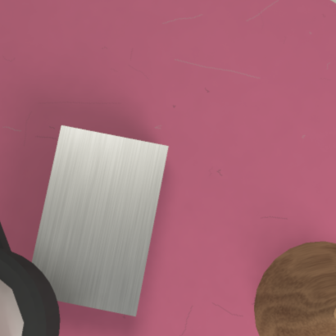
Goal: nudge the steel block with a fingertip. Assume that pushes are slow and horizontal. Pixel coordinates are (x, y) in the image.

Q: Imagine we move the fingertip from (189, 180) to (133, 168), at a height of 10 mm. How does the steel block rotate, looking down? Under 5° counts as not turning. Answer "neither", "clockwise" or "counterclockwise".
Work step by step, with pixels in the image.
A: In the image, it goes mostly left.
The center of mass is at (99, 221).
The push's line passes above the center of mass.
Pushing left, above the center of mass, turns it counterclockwise.
Answer: counterclockwise
